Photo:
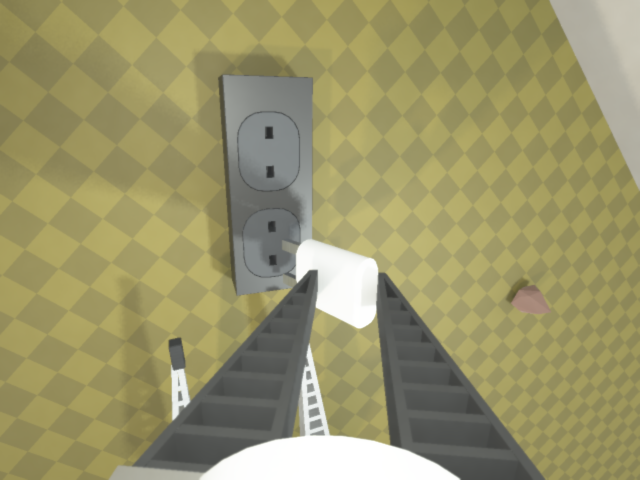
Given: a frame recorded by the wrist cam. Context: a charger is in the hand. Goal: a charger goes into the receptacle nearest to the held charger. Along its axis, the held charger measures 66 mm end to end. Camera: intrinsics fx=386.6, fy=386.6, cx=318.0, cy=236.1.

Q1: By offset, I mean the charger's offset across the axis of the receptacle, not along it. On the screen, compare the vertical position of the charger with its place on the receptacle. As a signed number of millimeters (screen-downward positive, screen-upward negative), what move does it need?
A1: -9.1 mm
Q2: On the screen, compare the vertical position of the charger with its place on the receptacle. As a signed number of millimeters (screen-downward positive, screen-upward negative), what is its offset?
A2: +9.1 mm
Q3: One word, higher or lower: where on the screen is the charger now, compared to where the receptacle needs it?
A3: lower
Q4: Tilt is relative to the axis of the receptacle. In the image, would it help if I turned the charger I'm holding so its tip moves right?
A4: Yes
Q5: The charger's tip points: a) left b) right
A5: a
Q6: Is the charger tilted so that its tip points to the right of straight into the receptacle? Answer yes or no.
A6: no
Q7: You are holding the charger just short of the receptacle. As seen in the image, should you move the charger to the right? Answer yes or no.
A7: No
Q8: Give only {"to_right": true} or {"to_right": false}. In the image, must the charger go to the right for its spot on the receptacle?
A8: {"to_right": false}
